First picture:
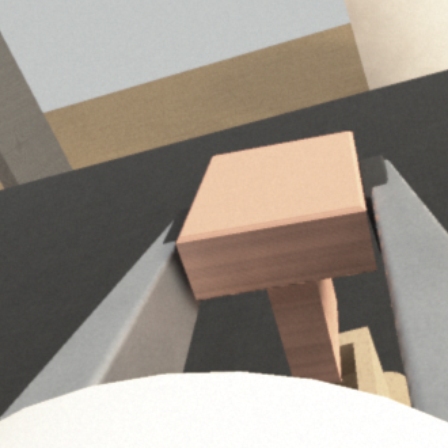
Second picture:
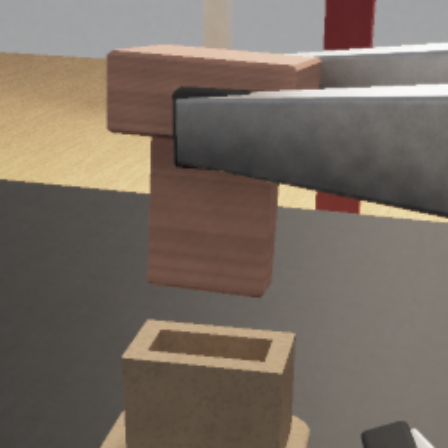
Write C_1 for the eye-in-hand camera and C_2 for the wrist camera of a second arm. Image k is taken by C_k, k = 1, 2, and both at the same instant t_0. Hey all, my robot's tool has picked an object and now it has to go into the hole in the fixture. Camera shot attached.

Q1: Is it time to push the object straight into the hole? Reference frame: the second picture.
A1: No. Tilt the object's top 3° left and 5° closer to the camera, pivoting on its tip. Then guide it straight in.
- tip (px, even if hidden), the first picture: (318, 344)
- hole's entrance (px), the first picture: (336, 386)
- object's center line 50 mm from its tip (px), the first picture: (283, 207)
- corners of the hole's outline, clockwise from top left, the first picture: (314, 352), (353, 342), (362, 427), (315, 439)
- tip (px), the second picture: (209, 285)
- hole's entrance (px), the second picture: (211, 345)
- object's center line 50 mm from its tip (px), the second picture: (220, 94)
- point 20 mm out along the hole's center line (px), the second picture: (210, 278)
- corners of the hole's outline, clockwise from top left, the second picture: (161, 329), (273, 339), (264, 362), (147, 350)
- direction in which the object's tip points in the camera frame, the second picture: [-0.07, 0.92, 0.38]
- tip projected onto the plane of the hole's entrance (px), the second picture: (210, 345)
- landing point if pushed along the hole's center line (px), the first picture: (335, 386)
